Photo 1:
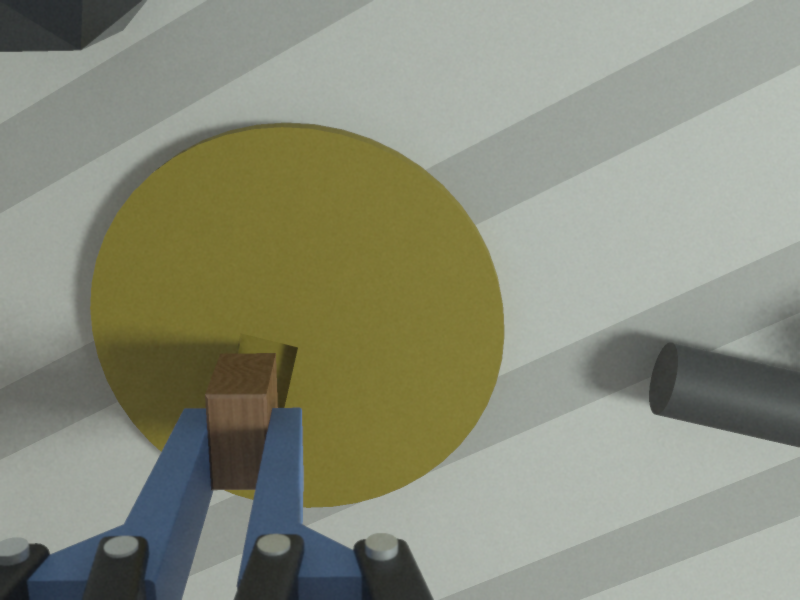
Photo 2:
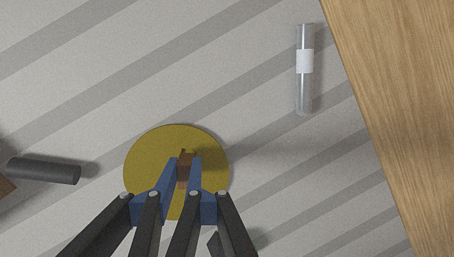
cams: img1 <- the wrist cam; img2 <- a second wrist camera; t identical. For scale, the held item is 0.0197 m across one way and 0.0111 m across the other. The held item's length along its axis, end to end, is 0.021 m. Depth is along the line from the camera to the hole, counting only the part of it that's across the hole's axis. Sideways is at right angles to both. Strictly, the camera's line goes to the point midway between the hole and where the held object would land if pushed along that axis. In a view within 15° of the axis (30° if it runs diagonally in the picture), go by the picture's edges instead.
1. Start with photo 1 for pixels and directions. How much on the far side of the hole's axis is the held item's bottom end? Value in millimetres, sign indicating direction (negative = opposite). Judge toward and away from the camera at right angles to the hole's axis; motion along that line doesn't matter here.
0.5
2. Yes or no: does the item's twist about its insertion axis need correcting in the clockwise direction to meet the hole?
Yes
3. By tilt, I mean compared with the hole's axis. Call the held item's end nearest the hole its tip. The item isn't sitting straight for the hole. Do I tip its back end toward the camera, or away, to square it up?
Away
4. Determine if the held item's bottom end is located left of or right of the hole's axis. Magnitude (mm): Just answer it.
0.8 mm left
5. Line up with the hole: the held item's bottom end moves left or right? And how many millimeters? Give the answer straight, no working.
0.8 mm right
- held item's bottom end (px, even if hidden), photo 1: (250, 396)
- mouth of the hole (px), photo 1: (260, 383)
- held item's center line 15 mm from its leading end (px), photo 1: (241, 430)
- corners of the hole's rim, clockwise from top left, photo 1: (240, 333), (298, 347), (279, 431), (223, 418)
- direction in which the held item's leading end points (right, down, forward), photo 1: [-0.04, -0.33, 0.94]
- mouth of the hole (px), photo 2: (186, 161)
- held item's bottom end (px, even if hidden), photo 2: (187, 164)
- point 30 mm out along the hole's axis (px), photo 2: (185, 178)
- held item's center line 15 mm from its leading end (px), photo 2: (185, 173)
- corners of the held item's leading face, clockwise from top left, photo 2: (180, 153), (193, 153), (194, 174), (182, 174)
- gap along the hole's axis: 5.6 mm
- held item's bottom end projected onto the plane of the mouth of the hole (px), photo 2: (188, 161)
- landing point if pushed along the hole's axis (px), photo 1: (255, 384)
